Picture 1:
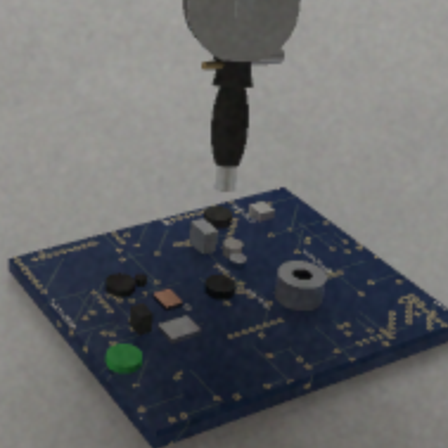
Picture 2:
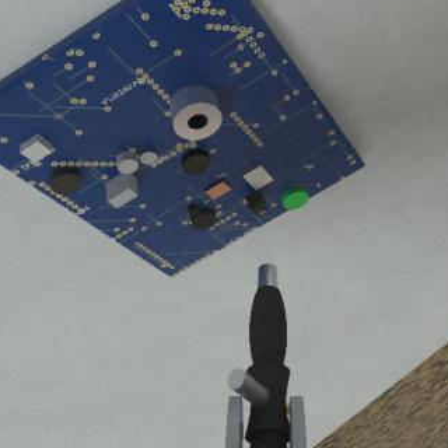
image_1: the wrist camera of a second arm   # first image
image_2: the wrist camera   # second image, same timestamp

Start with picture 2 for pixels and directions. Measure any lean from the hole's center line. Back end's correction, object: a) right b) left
a
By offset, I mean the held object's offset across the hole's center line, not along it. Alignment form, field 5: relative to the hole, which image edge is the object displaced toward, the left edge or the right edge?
Right edge
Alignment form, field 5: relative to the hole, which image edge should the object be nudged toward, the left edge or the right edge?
Left edge
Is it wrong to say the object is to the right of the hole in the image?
No
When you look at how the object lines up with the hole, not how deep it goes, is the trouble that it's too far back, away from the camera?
Yes
